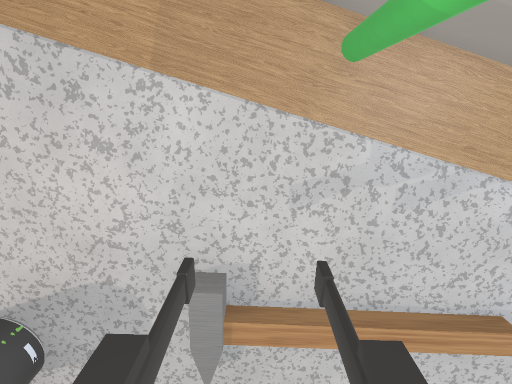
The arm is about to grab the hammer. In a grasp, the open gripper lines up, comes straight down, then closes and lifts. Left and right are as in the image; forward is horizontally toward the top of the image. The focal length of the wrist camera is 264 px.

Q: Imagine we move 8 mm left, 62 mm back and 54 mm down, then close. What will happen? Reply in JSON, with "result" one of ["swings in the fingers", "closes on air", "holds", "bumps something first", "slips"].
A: {"result": "bumps something first"}

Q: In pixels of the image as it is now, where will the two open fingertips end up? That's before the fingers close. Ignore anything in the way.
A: (205, 297) and (287, 299)

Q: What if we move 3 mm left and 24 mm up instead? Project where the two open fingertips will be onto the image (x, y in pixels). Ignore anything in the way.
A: (177, 300) and (318, 303)

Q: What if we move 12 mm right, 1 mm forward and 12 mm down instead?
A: (218, 258) and (330, 261)
